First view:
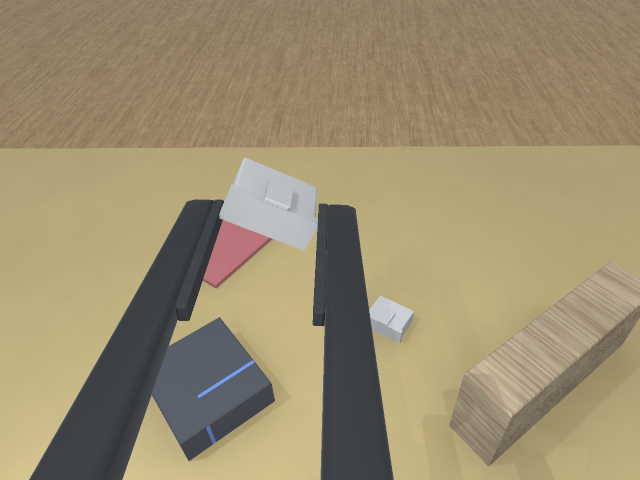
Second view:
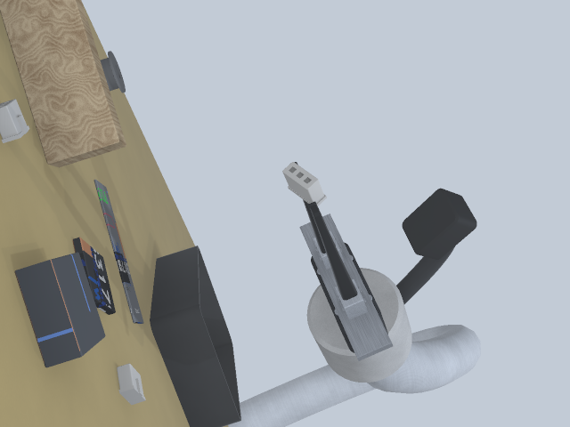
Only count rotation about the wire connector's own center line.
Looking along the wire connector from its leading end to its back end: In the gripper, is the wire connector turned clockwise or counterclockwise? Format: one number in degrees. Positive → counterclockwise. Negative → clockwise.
24
